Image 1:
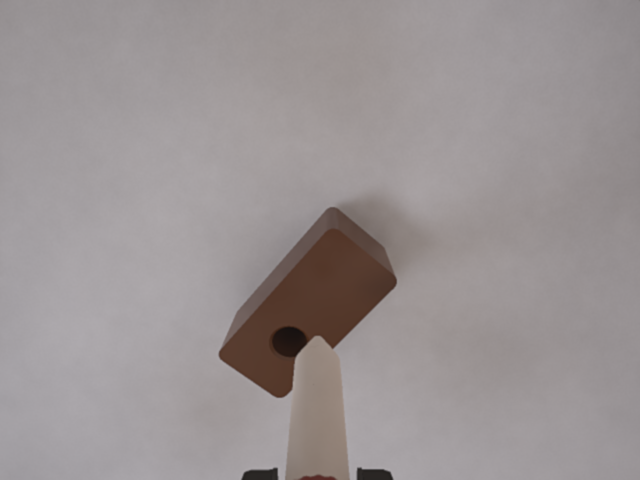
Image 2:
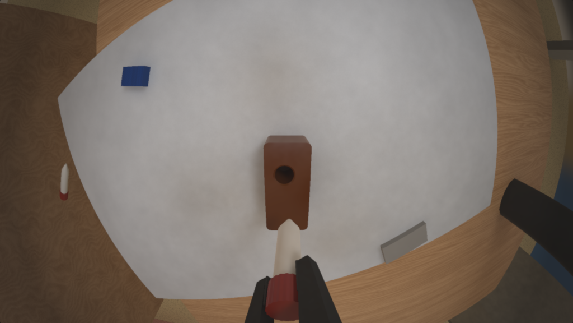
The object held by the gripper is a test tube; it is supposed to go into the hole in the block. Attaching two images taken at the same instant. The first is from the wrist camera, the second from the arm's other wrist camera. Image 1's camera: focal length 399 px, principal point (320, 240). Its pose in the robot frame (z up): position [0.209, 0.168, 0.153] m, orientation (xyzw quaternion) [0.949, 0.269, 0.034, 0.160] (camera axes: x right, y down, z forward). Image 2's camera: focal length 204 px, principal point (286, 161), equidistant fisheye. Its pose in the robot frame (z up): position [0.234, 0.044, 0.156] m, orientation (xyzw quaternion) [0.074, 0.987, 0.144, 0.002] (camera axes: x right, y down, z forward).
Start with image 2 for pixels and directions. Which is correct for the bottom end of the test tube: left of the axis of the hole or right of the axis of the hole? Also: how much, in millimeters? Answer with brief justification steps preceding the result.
Leading end at (289, 221), hole at (284, 175)
Gap along the axis ≈ 23.8 mm
Pushed straight in, it lands at (288, 202)
Its miss has a component of 2.7 px right
Scale that way ≈ 1.47 px/mm
Offset = 2.7 / 1.47 = 1.8 mm
Final answer: 1.8 mm right
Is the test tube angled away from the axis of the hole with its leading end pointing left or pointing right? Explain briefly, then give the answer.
Leading end at (289, 221)
50 mm back along its center line: (287, 286)
If it were straight, that would be at (292, 287)
The difference has a component of 5.4 px left
At about 2.55 px/mm, that's 5.4 / 2.55 = 2.1 mm
Its back end leans asin(2.1 / 50) = 2° that way, so its leading end points right
Final answer: right
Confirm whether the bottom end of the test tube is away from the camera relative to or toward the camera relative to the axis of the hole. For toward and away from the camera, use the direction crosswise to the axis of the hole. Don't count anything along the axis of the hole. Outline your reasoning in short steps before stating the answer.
Image 2: leading end at (289, 221), hole at (284, 175)
Image 1: leading end at (317, 340), hole at (289, 343)
Let g be the gap along the axis, d the offset away from image 2's camera, and s the offset to the right in image 2
s ≈ 1.8 mm
In image 2 it looks 27.1 mm out along the axis: 0.35 g + 0.94 d - 0.02 s = 27.1
In image 1 it looks -2.2 mm out along the axis: 0.56 g - 0.73 d - 0.39 s = -2.2
Solving: g = 23.5 mm, d = 20.1 mm
Final answer: away
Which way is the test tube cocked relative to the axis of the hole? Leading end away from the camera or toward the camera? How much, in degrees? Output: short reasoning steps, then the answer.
If it were straight, the test tube would be seen about 33° from end-on
It's seen about 33° from end-on
Its back end leans 33 - 33 = 0°
Final answer: 0°
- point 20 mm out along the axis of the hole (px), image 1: (283, 380)
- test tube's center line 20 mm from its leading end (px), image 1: (317, 388)
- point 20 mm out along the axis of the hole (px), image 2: (284, 187)
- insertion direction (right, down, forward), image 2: [-0.02, -0.28, 0.96]
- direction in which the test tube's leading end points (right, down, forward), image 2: [0.02, -0.27, 0.96]
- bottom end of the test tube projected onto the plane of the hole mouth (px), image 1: (319, 301)
